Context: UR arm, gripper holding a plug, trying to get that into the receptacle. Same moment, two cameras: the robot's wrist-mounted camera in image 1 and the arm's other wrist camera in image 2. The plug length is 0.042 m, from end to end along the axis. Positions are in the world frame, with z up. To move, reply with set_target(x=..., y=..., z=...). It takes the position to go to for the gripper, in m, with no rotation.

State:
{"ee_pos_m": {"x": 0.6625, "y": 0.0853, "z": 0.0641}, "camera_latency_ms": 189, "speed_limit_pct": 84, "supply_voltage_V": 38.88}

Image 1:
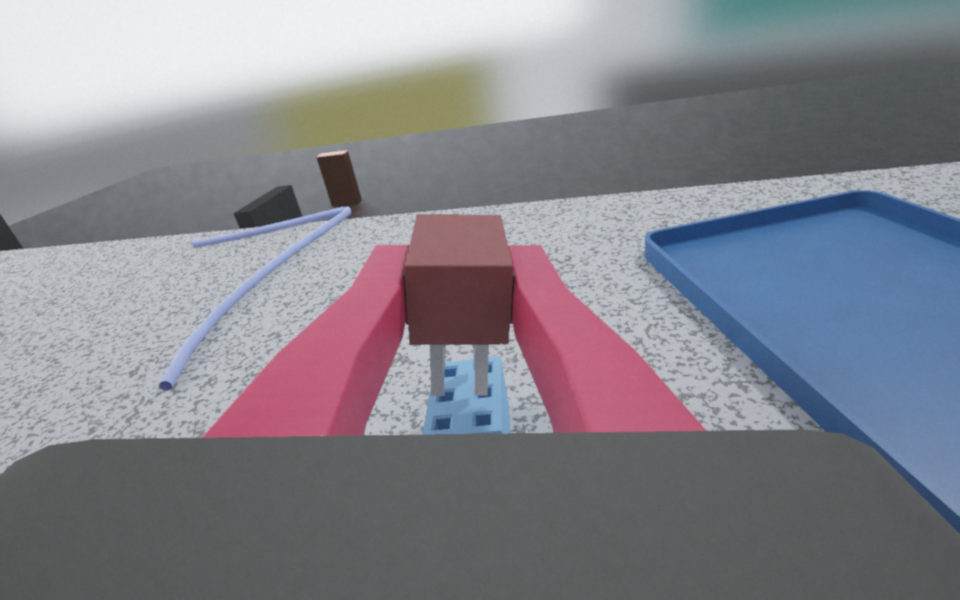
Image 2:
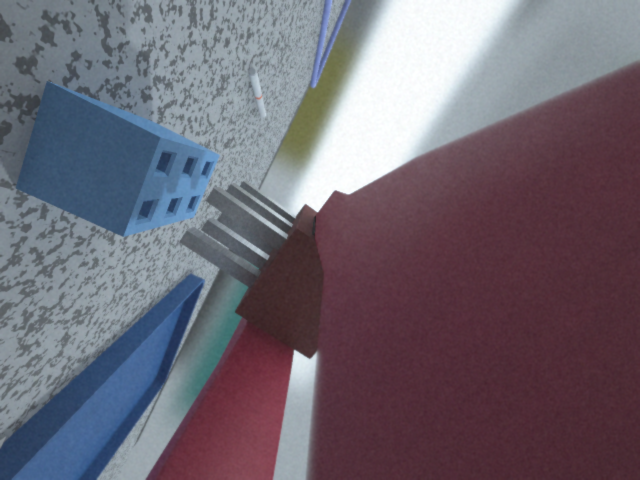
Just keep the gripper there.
set_target(x=0.6625, y=0.0853, z=0.0641)
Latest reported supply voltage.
38.88 V
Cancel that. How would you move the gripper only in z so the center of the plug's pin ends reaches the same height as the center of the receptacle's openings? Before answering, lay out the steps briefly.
Now at {"x": 0.6625, "y": 0.0853, "z": 0.0641}
Move by {"x": 0.0000, "y": 0.0000, "z": -0.0109}
x: 0.6625 + 0.0000 = 0.6625
y: 0.0853 + 0.0000 = 0.0853
z: 0.0641 - 0.0109 = 0.0532
=> set_target(x=0.6625, y=0.0853, z=0.0532)
